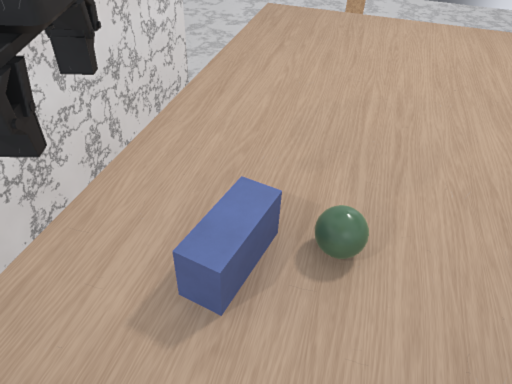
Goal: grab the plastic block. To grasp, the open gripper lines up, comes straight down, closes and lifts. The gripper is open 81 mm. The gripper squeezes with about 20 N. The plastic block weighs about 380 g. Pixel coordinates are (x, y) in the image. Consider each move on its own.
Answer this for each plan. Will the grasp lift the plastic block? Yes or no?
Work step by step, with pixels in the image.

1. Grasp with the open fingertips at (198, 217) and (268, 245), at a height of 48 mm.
Way in: clear.
The fingers overlap it by 18 mm from their tips.
Width at the pads: 49 mm
Once gripped, the pads press on it head-on.
Weight: about 380 g
Center of mass: (232, 240), 1 mm horizontally from the middle of where it's gripped
The pads can hold that.
Answer: Yes

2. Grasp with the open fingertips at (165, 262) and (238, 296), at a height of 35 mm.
Way in: clear.
The fingers overlap it by 31 mm from their tips.
Width at the pads: 49 mm
Once gripped, the pads press on it head-on.
Weight: about 380 g
Center of mass: (232, 240), 59 mm horizontally from the middle of where it's gripped
The pads can hold that.
Answer: Yes
